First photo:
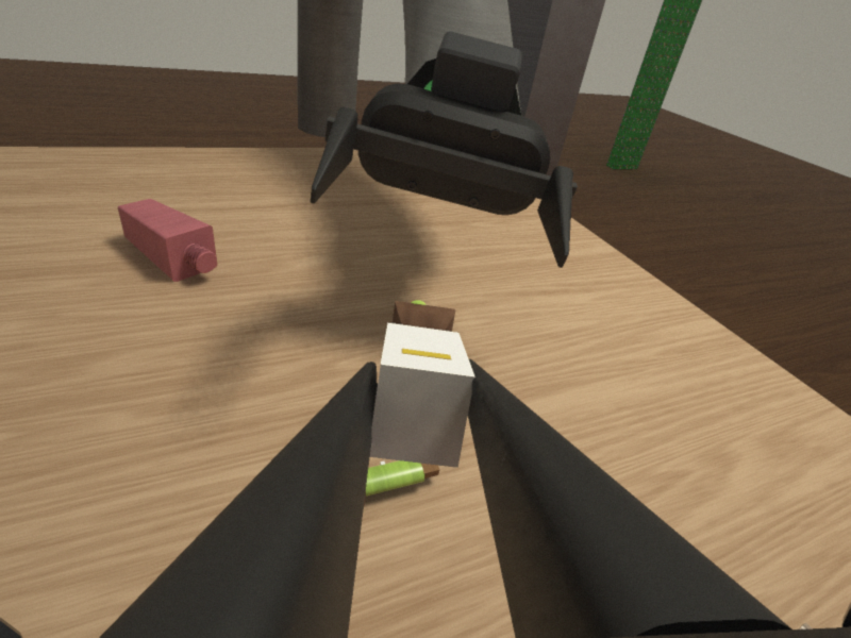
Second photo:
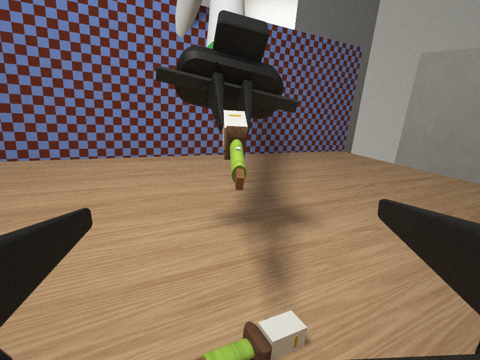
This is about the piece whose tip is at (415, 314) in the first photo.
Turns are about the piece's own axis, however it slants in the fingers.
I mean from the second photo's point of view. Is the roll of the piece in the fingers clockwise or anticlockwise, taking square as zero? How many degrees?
9.9° anticlockwise
